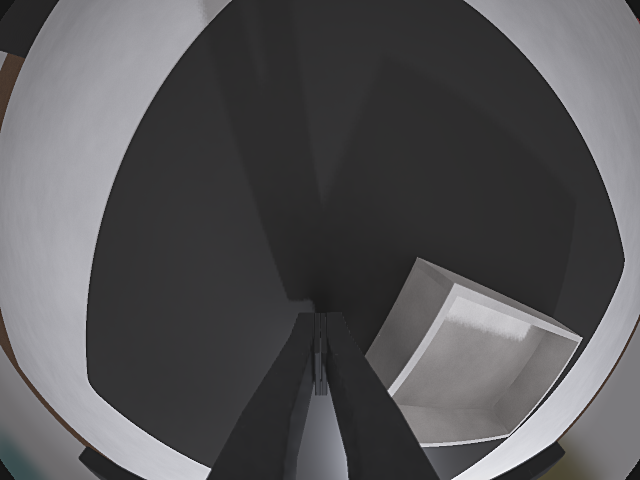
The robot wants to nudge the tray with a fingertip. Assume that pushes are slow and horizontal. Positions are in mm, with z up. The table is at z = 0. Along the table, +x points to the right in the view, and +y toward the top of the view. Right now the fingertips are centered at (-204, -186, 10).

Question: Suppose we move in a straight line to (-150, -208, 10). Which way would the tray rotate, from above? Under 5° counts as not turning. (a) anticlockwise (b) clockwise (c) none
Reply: c

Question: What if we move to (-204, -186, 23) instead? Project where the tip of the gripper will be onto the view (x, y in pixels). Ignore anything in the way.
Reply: (320, 349)
